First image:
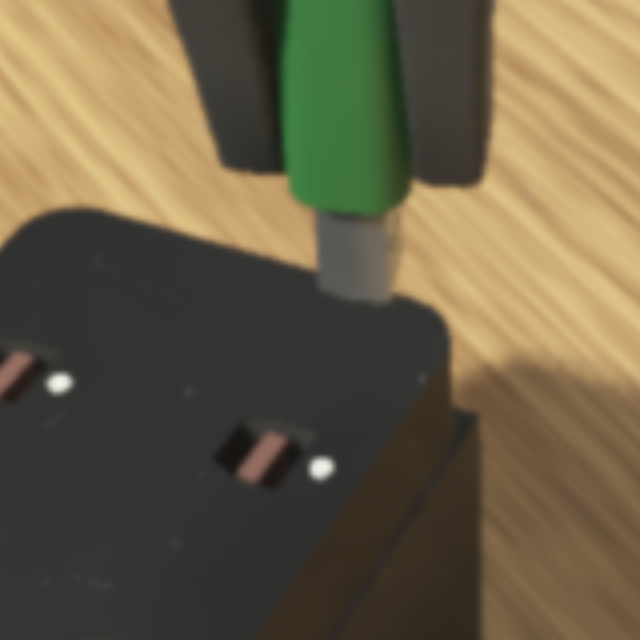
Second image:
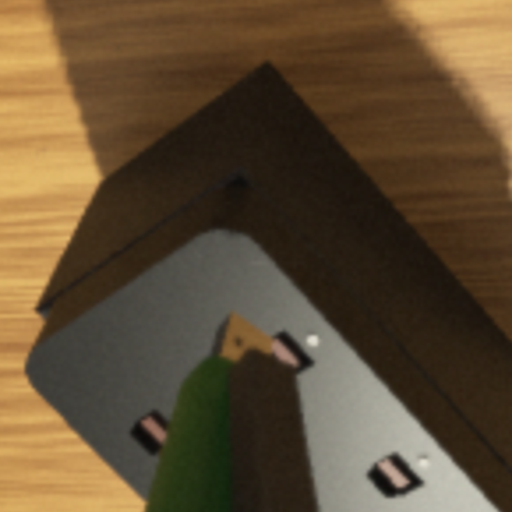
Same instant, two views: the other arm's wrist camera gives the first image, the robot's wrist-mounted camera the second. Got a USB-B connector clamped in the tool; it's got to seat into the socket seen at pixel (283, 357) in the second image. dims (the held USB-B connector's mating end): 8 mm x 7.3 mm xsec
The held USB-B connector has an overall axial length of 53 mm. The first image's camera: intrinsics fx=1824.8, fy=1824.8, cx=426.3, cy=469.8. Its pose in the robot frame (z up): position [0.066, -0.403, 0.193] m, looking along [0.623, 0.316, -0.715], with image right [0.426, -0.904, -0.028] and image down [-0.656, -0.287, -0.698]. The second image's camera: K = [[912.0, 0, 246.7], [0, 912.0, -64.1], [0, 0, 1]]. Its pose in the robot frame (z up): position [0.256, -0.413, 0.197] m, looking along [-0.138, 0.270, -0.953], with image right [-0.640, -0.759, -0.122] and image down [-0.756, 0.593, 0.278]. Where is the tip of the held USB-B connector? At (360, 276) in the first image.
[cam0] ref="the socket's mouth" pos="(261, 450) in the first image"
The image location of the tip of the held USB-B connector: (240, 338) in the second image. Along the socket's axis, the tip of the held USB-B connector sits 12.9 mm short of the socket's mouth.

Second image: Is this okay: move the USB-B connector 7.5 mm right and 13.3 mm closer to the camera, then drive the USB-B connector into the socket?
No. That move goes the wrong way. Roll the USB-B connector 16 degrees clockwise, as seen from its tail end. Shift the USB-B connector 7.5 mm right and 13.3 mm farther from the camera. Then guide it straight in.
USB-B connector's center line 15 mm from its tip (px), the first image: (354, 149)
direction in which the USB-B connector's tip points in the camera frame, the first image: [0.01, 0.72, 0.70]
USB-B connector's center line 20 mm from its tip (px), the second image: (218, 436)
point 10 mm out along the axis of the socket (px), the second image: (277, 400)
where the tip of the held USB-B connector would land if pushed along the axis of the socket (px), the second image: (250, 286)
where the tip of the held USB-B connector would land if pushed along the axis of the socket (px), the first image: (367, 372)
